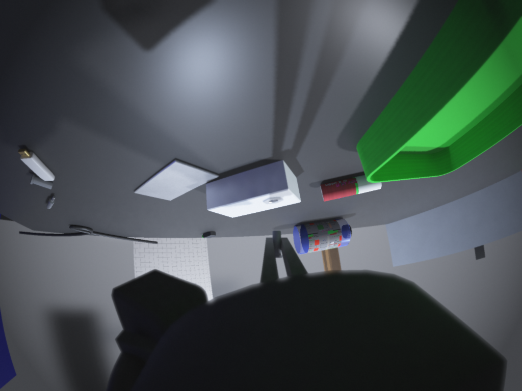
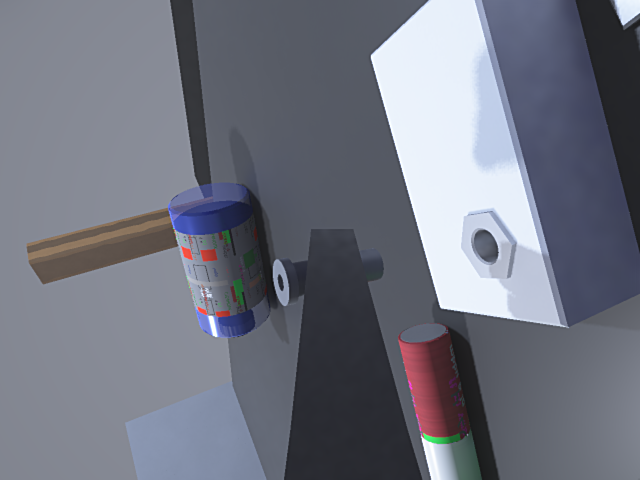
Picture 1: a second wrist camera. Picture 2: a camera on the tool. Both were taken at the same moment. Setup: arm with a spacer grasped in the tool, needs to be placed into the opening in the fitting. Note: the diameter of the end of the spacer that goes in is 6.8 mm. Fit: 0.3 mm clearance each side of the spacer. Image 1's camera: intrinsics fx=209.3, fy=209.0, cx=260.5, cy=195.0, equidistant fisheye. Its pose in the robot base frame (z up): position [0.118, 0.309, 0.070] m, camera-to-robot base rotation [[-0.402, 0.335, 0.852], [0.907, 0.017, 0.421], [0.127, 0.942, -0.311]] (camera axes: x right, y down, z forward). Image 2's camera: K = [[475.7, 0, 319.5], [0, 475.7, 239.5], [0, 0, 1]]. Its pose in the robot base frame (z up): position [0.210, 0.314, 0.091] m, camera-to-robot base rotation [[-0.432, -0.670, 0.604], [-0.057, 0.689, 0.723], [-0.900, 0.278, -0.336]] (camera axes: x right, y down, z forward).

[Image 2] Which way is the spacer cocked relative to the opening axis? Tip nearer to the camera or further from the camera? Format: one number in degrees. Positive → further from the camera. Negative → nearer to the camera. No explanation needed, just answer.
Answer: 4
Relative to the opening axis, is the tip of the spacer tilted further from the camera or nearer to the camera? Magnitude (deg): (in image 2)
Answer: Further, 4 degrees
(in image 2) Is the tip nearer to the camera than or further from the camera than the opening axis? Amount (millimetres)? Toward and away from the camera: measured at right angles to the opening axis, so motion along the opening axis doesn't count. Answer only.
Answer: Further, 6.3 mm
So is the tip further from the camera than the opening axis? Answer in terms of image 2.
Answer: Yes
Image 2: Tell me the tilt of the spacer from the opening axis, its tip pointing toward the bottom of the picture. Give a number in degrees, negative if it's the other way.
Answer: 7
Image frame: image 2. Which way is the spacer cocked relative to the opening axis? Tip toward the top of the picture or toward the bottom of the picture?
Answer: Down
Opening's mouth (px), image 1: (273, 201)
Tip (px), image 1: (276, 231)
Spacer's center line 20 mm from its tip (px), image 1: (276, 256)
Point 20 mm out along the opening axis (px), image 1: (277, 226)
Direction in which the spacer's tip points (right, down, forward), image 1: [0.01, -0.95, 0.31]
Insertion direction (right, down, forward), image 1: [-0.13, -0.94, 0.31]
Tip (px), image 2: (375, 264)
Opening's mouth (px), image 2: (484, 246)
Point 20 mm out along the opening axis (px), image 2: (406, 274)
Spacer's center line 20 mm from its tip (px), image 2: (287, 281)
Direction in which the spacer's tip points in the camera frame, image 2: [0.91, -0.15, 0.38]
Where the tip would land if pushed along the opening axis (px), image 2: (460, 234)
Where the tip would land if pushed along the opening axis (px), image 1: (272, 203)
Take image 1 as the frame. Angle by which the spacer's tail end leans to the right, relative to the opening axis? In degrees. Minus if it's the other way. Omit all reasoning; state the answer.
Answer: -8
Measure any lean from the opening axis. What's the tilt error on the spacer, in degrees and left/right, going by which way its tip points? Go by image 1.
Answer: 8° right
